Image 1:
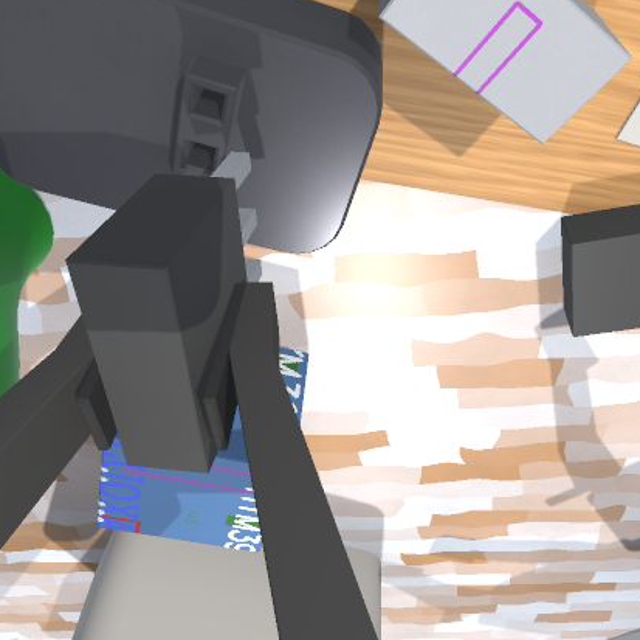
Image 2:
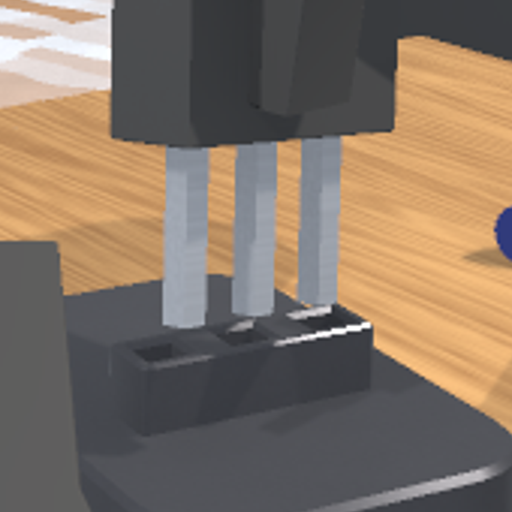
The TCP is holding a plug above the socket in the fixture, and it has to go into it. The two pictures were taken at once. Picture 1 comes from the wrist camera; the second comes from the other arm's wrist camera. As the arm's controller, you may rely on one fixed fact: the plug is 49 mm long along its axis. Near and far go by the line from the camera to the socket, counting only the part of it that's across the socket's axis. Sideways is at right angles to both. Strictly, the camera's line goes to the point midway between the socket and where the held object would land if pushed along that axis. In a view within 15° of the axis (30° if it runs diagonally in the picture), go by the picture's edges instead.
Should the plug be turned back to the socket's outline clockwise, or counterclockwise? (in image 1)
clockwise
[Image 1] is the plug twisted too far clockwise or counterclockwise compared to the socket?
counterclockwise
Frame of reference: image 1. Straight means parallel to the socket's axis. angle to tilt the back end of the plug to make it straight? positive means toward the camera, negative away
-5°
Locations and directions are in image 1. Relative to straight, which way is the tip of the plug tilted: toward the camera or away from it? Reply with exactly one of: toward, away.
away
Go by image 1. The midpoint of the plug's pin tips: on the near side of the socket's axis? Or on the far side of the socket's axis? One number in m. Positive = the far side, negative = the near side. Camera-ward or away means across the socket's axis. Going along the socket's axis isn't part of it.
0.0039
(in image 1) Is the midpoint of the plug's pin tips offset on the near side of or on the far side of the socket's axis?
Far side
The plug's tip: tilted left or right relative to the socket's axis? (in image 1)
Right
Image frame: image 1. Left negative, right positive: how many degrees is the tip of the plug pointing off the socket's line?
9°
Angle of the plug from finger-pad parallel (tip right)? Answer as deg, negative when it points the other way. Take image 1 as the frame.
7
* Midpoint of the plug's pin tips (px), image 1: (247, 216)
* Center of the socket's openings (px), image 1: (199, 157)
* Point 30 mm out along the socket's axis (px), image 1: (157, 248)
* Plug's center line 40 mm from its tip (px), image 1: (170, 338)
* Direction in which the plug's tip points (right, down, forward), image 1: [0.11, -0.52, 0.84]
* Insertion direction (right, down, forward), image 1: [0.01, -0.64, 0.77]
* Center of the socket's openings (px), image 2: (243, 333)
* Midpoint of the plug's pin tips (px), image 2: (252, 313)
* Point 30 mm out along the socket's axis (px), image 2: (244, 109)
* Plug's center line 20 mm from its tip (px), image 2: (256, 151)
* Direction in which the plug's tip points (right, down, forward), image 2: [-0.03, 0.99, 0.12]
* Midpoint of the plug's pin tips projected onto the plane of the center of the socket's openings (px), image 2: (252, 371)
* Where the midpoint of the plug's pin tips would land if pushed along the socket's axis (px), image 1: (253, 195)
